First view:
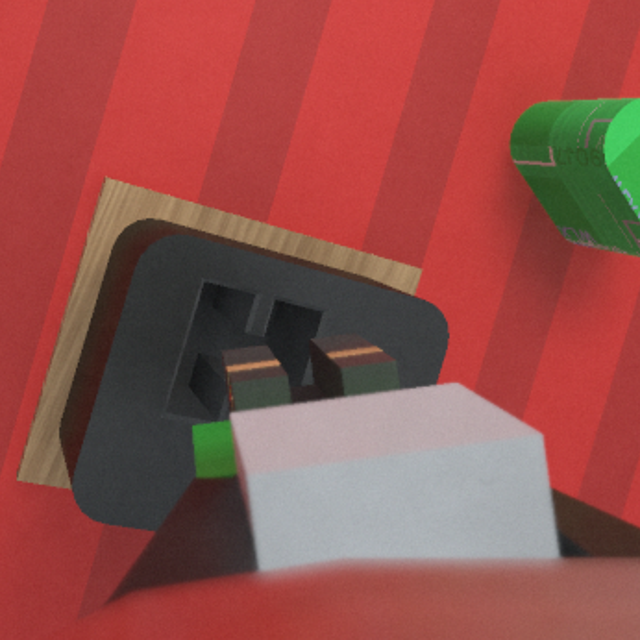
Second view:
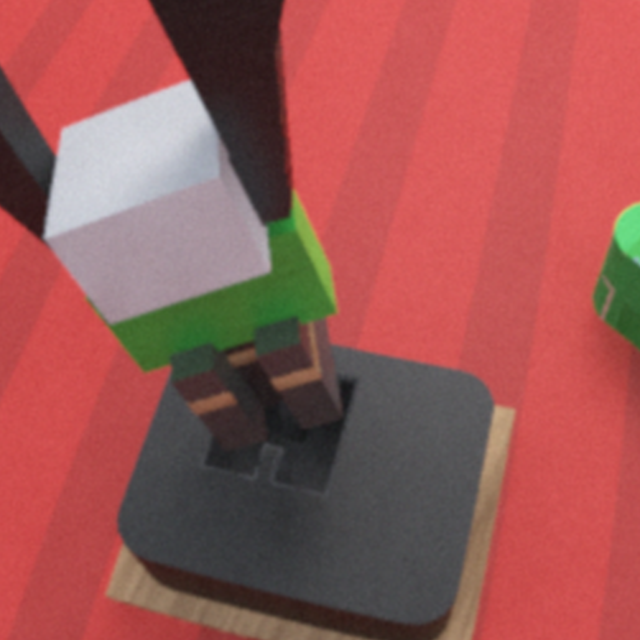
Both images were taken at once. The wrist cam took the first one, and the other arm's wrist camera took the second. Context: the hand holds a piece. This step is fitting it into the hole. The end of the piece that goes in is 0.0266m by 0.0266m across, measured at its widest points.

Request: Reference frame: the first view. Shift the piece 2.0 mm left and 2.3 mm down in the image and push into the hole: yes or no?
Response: No. That move goes the wrong way. Swing the piece's tail end 15° right and 7° down in the image, pivoting on its tip. Turn it 24° clockwise, as seen from its tail end. Move the piece 2.0 mm left and 2.3 mm up in the image. Then slide it straight in.
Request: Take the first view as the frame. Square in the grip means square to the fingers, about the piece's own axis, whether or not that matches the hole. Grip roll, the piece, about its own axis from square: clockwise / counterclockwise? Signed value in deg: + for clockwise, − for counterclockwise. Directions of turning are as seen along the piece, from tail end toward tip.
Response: -8
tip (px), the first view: (296, 407)
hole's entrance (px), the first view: (247, 362)
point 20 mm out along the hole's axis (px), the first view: (283, 393)
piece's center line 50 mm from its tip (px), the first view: (360, 511)
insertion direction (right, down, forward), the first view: [-0.27, -0.10, 0.96]
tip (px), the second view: (279, 387)
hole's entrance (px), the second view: (280, 421)
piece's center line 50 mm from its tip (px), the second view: (184, 235)
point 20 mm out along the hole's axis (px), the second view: (271, 382)
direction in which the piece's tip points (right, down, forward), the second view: [0.23, 0.60, 0.77]
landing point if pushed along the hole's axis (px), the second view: (288, 429)
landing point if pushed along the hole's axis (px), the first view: (256, 371)
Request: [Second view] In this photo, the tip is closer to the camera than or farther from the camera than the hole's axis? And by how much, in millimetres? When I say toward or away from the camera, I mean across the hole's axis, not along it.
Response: closer, 2.6 mm
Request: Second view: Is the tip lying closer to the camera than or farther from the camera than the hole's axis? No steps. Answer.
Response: closer
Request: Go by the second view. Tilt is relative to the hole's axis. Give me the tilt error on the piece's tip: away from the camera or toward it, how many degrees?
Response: Toward the camera, 10°
